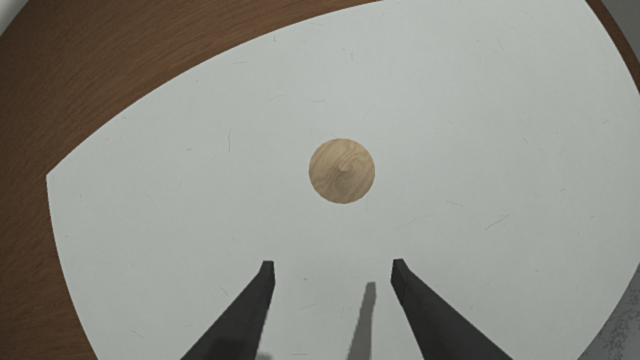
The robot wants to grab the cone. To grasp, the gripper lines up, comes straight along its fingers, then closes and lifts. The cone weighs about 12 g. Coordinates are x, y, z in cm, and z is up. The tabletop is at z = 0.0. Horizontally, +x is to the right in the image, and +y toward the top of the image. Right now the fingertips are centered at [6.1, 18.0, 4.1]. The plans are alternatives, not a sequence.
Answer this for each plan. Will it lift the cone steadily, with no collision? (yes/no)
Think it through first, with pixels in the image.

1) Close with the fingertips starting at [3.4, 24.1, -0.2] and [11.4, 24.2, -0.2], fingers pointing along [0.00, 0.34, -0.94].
Open fingertips: [298, 190] and [391, 190]
Their height above the table: -0.2 cm
Way in: a finger hits the table at [290, 202].
Answer: no

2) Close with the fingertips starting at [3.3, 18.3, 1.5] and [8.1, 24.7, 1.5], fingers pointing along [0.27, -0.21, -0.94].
Open fingertips: [294, 262] and [356, 180]
Their height above the table: 1.5 cm
Way in: a finger hits the cone at [350, 165].
Answer: no
